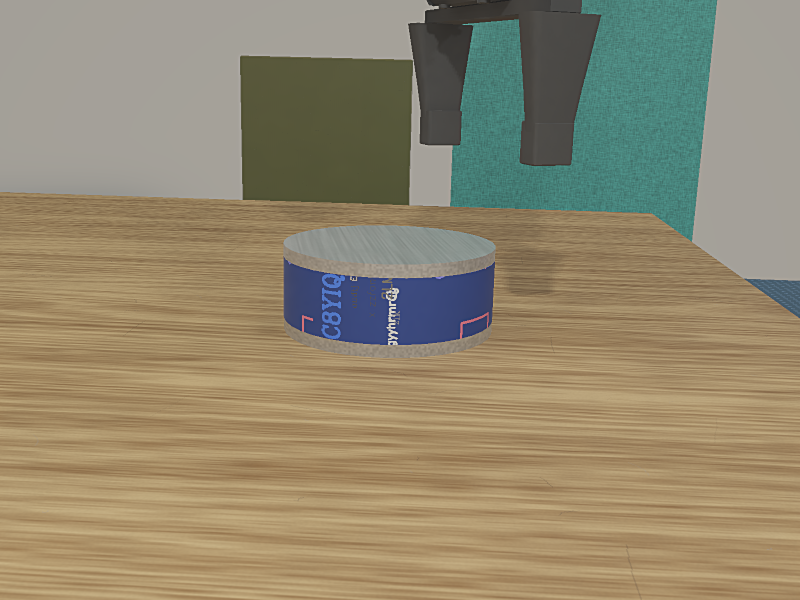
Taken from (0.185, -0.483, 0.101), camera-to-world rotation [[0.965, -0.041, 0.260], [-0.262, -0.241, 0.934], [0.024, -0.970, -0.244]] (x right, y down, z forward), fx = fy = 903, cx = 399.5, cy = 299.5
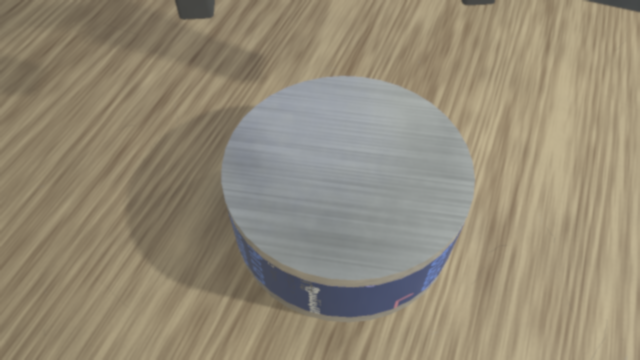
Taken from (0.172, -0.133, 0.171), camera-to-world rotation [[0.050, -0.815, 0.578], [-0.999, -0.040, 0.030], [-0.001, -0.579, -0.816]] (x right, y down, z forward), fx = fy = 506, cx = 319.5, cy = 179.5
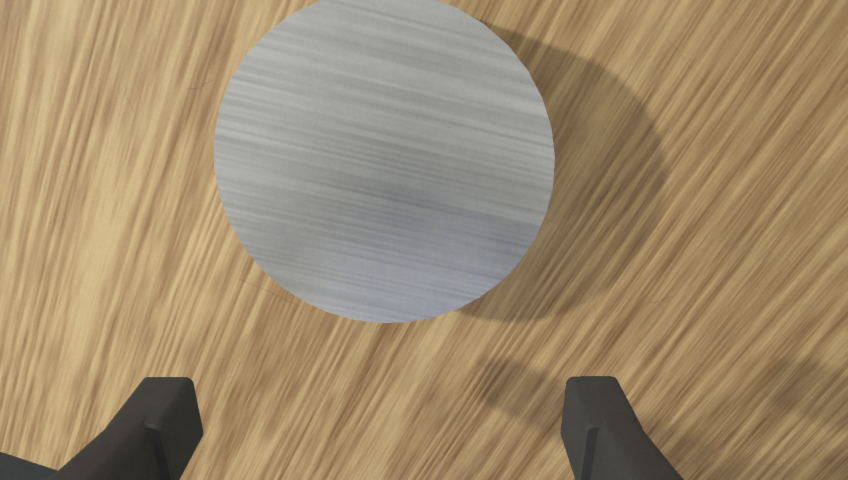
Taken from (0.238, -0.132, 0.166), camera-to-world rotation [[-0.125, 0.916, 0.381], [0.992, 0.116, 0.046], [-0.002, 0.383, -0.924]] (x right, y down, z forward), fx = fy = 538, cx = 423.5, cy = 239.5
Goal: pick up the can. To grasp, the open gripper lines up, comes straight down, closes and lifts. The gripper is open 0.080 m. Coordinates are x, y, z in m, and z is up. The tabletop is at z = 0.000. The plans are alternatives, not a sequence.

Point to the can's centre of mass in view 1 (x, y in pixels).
(388, 285)

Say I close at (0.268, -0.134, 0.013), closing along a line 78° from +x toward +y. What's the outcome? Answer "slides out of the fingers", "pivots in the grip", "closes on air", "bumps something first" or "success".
bumps something first

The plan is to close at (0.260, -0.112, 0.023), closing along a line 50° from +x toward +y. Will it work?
No
